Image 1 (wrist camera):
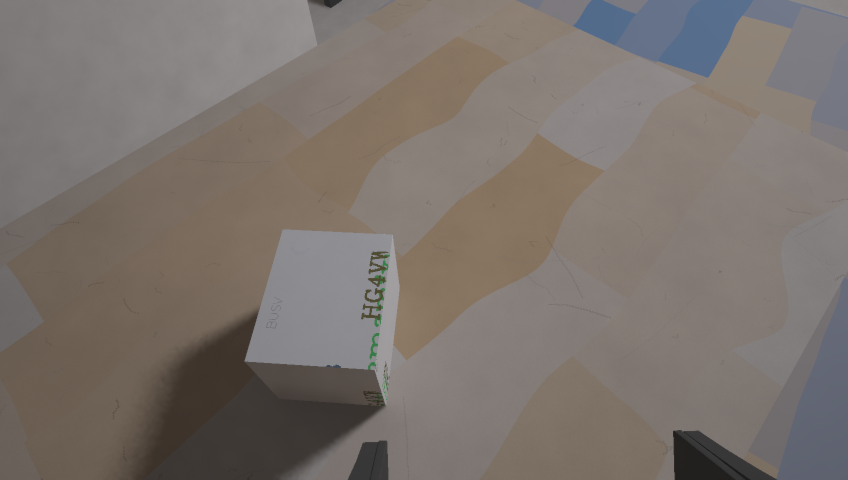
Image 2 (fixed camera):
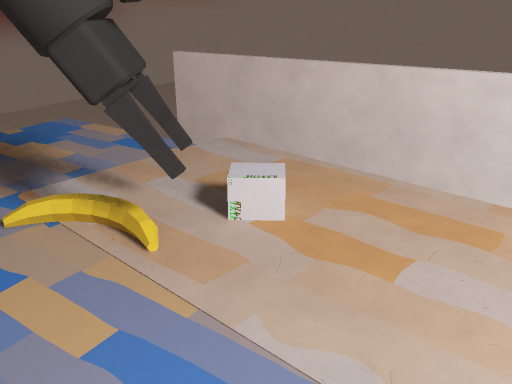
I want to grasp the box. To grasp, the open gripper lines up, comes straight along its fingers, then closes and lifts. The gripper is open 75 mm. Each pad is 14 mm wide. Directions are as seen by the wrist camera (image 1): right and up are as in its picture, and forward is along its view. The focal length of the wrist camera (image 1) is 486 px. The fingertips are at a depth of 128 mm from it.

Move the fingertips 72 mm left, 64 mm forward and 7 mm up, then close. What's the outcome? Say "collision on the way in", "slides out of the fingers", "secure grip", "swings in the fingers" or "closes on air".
secure grip
